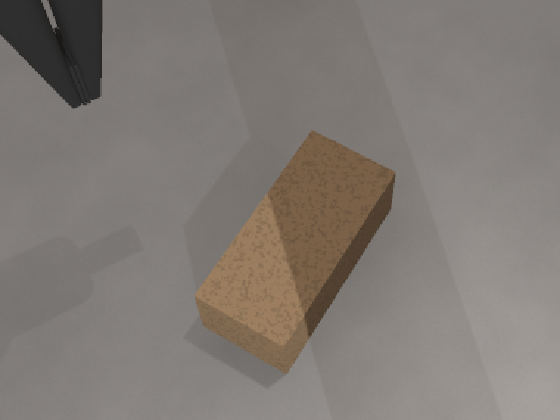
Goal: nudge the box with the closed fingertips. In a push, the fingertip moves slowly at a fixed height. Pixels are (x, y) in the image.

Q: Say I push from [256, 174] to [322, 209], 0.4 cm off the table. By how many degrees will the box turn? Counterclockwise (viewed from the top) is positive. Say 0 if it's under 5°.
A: -27
